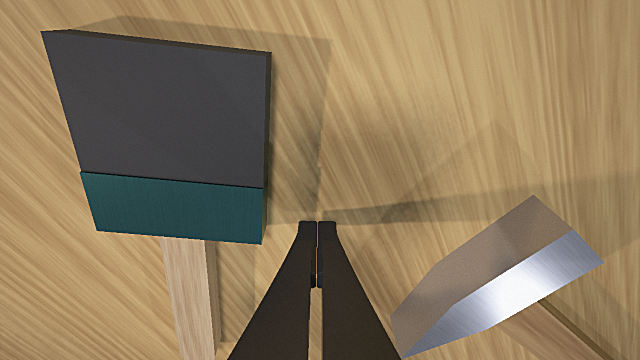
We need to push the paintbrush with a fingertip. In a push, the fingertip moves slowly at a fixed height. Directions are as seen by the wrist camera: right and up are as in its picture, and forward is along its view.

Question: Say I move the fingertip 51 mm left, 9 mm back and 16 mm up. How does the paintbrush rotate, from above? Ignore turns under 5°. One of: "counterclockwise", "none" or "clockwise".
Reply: counterclockwise
